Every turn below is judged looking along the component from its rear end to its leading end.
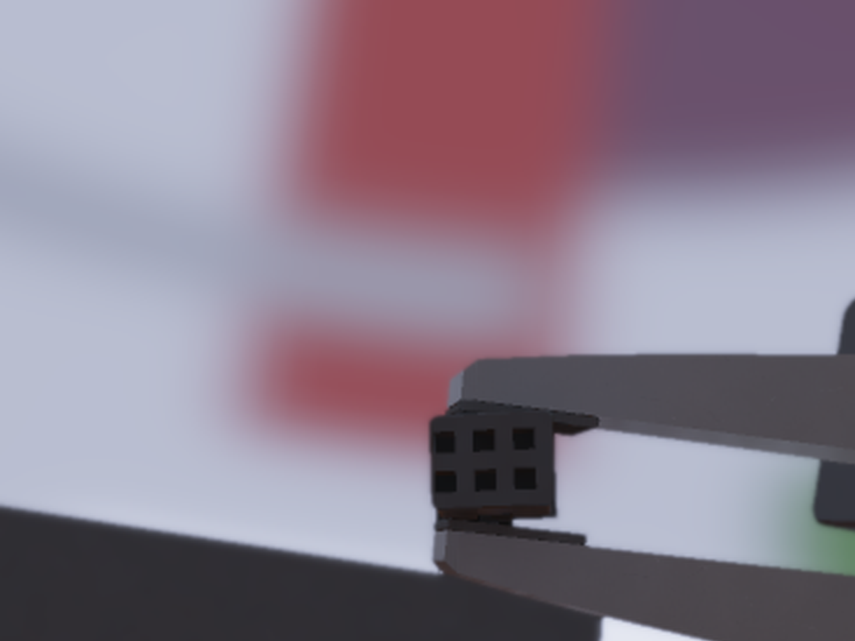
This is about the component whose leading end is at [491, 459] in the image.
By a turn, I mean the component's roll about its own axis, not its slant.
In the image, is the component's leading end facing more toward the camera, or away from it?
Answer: Toward
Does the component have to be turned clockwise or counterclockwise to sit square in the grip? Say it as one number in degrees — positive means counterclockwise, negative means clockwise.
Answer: 8
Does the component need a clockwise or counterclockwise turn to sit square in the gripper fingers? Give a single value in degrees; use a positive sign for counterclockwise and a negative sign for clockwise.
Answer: 8
